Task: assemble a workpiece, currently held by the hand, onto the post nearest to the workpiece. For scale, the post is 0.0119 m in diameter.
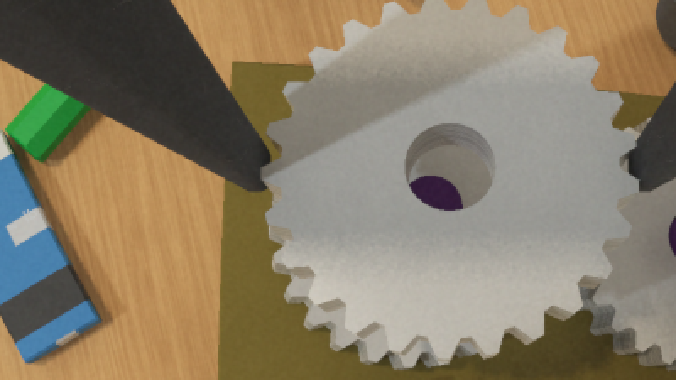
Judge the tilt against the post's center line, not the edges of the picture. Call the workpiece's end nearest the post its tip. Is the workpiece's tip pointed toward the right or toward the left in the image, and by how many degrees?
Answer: Toward the right, 13°

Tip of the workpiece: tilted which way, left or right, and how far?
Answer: 13° to the right

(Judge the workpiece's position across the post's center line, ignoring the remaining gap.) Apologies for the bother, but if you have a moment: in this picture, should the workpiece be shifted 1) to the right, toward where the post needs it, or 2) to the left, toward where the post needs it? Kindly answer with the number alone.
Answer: 1

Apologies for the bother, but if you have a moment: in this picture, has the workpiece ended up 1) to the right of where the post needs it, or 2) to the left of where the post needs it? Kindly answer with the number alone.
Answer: 2

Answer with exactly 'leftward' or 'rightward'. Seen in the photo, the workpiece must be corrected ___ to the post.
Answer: rightward
